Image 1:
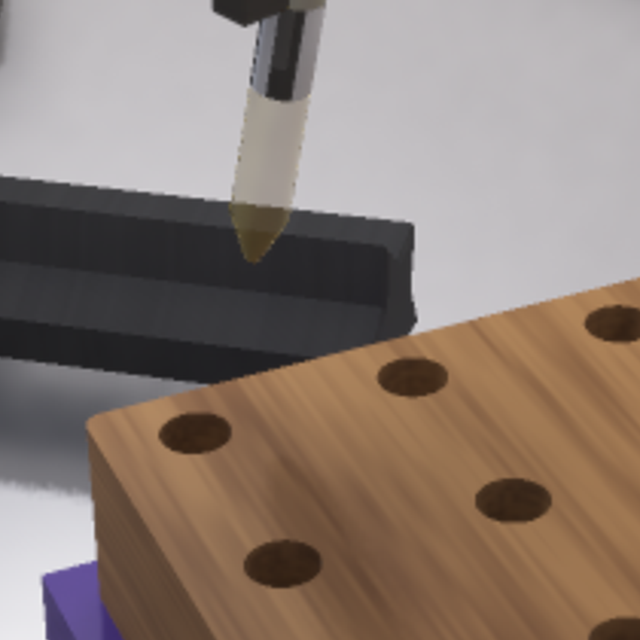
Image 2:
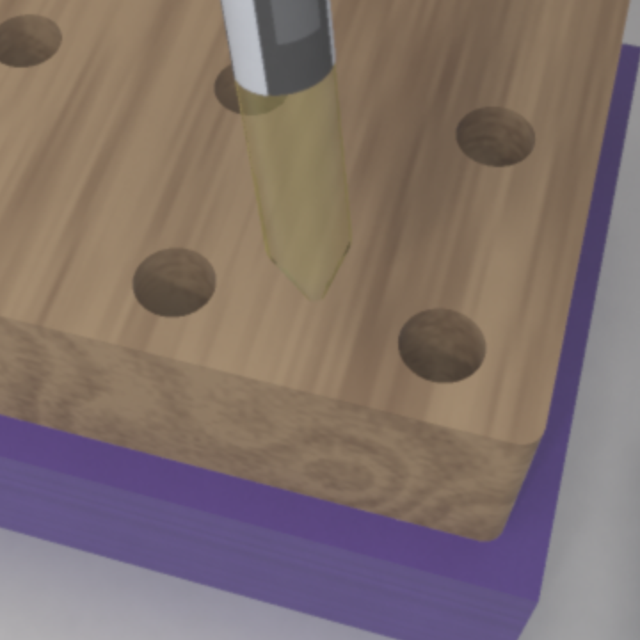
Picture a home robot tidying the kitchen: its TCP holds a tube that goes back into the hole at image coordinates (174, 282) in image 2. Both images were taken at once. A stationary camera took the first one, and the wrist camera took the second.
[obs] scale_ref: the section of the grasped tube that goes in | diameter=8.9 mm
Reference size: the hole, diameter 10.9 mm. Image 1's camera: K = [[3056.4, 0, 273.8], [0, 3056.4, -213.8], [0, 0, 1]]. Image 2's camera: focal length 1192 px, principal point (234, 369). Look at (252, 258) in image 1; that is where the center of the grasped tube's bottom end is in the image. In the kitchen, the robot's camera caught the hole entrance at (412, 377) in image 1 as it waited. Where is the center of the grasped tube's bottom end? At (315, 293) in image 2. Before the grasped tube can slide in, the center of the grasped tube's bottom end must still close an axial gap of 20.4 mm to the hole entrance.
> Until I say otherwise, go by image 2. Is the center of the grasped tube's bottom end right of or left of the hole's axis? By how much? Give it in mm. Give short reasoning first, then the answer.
Tip at (315, 293), hole at (174, 282)
Gap along the axis ≈ 20.4 mm
Pushed straight in, it lands at (311, 387)
Its miss has a component of 130.7 px right
Scale that way ≈ 7.99 px/mm
Offset = 130.7 / 7.99 = 16.4 mm
=> right, 16.4 mm
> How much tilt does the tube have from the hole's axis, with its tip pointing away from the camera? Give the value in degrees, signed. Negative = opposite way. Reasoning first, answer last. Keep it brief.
If it were straight, the tube would be seen about 34° from end-on
It's seen about 43° from end-on
Its rear end leans 43 - 34 = 9° away from the camera, so its tip points toward the camera
=> -9
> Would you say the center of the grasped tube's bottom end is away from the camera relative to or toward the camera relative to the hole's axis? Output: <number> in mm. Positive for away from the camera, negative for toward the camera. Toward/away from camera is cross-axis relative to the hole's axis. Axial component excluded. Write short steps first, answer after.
Image 2: tip at (315, 293), hole at (174, 282)
Image 1: tip at (252, 258), hole at (412, 377)
Let g be the gap along the axis, d the offset away from image 2's camera, and s the offset to the right in image 2
s ≈ 16.4 mm
In image 2 it looks -3.2 mm out along the axis: 0.57 g + 0.82 d - 0.08 s = -3.2
In image 1 it looks 17.8 mm out along the axis: 0.84 g - 0.4 d - 0.37 s = 17.8
Solving: g = 20.5 mm, d = -16.6 mm
=> -16.6
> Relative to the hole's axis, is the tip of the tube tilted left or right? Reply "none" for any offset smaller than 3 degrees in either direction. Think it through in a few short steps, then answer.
Tip at (315, 293)
30 mm back along its center line: (283, 62)
If it were straight, that would be at (323, 96)
The difference has a component of 35.9 px left
At about 11.61 px/mm, that's 35.9 / 11.61 = 3.1 mm
Its rear end leans asin(3.1 / 30) = 6° that way, so its tip points right
=> right
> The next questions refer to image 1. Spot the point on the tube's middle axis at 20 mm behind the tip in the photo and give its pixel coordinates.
(271, 144)
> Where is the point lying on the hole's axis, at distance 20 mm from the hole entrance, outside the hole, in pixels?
(409, 261)
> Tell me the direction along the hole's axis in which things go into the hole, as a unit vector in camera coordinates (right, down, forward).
[0.04, 0.93, 0.37]
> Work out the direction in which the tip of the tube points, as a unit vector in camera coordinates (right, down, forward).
[-0.14, 0.90, 0.41]
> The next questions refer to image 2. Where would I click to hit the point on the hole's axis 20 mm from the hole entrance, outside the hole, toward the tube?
(160, 182)
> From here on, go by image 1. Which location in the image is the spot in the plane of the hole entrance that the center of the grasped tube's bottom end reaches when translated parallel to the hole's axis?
(258, 376)
